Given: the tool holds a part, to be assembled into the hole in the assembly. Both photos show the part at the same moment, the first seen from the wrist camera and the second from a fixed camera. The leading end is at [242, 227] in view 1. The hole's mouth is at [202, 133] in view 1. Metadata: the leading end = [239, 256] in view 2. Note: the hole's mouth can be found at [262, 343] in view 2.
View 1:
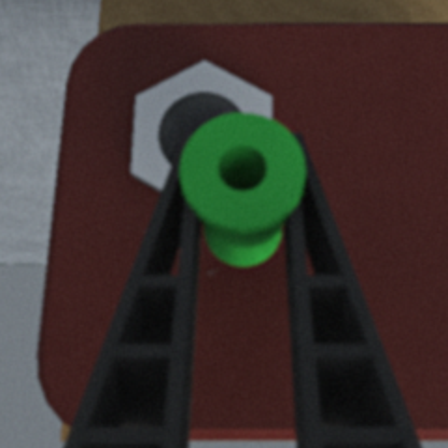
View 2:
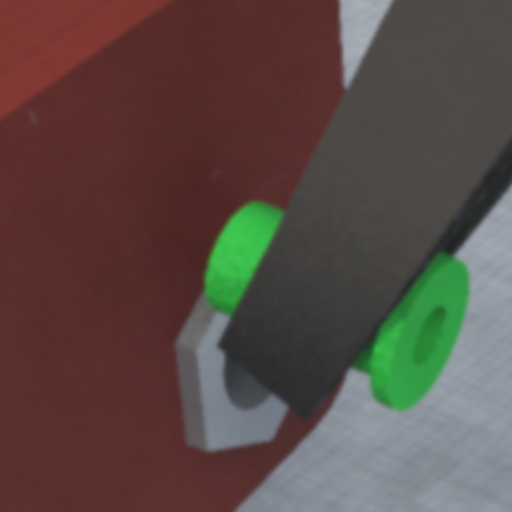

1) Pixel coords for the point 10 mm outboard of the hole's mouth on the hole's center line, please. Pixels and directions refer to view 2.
[342, 367]

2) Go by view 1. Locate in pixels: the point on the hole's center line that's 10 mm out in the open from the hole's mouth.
[199, 112]

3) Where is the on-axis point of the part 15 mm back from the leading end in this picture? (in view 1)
[242, 189]

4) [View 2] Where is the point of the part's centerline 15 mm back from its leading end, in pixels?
[366, 309]

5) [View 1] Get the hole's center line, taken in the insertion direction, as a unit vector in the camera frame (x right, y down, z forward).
[0.00, 0.44, 0.90]

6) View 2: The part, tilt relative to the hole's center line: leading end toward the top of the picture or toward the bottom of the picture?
up

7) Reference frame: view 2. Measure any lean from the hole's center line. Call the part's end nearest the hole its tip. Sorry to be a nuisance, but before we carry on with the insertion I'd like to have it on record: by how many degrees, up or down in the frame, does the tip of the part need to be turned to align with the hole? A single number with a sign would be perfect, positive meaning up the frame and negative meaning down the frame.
-6°

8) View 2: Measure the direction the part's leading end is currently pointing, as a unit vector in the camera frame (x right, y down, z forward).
[-0.90, -0.35, 0.28]

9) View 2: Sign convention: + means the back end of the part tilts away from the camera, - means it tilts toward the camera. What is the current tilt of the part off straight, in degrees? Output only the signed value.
+5

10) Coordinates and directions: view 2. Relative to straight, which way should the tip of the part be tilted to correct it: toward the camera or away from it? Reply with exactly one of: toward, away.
away

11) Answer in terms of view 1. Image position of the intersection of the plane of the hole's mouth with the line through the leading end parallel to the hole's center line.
[242, 231]

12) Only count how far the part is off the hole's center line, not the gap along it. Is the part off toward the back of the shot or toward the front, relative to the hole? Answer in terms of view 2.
Toward the front

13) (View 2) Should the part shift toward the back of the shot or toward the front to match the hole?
Toward the back

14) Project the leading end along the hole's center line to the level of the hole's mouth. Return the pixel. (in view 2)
[215, 250]

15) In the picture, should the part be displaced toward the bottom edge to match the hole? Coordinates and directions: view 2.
Yes
